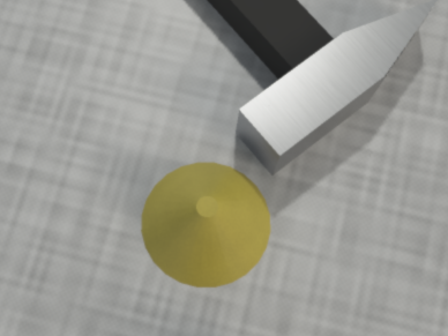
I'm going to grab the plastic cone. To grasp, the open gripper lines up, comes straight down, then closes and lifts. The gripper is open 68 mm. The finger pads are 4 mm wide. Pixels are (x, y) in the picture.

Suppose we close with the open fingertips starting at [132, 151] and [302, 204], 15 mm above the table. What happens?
A finger catches its edge, and pushes it aside.
